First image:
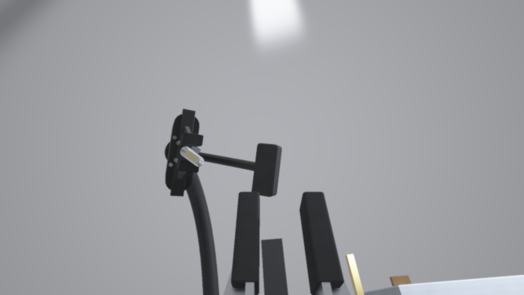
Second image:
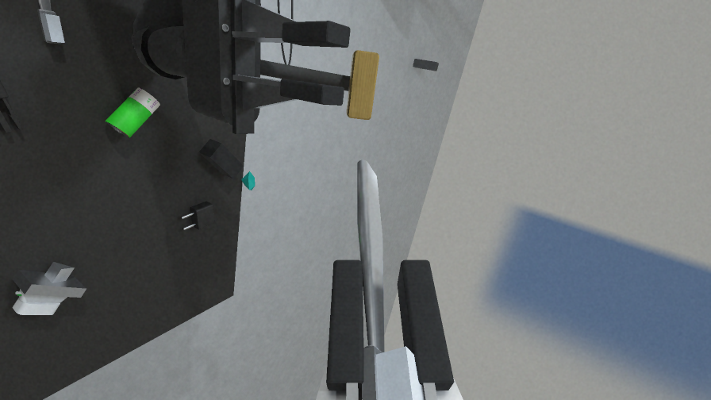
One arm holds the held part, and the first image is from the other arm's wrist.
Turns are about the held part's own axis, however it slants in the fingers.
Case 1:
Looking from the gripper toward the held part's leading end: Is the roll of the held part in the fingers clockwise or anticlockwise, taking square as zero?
Anticlockwise

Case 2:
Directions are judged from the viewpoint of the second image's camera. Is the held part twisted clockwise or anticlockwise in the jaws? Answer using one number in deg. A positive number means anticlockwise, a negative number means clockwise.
30

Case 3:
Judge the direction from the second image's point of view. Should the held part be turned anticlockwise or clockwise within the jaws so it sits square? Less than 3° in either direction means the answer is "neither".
Clockwise

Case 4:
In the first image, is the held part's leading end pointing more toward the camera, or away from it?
Toward

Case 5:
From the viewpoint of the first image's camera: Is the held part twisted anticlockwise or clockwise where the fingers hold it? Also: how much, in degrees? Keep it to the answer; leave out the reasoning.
Clockwise, 30°
